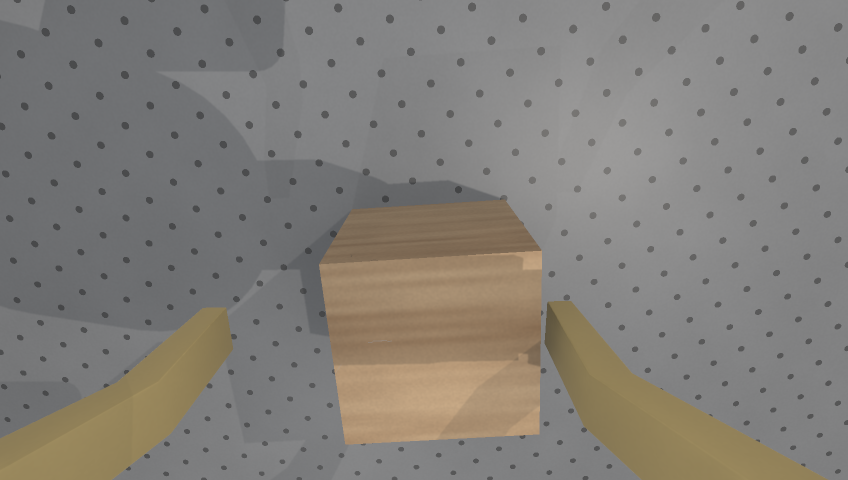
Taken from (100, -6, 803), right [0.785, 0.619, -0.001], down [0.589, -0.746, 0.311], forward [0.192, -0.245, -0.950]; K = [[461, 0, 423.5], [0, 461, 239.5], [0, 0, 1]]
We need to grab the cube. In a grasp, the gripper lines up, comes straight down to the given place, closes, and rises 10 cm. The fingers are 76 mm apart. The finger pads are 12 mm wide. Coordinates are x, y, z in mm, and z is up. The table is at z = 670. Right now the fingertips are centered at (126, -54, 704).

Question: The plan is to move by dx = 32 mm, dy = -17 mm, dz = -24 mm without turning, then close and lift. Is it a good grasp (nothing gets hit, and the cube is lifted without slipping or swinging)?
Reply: No.
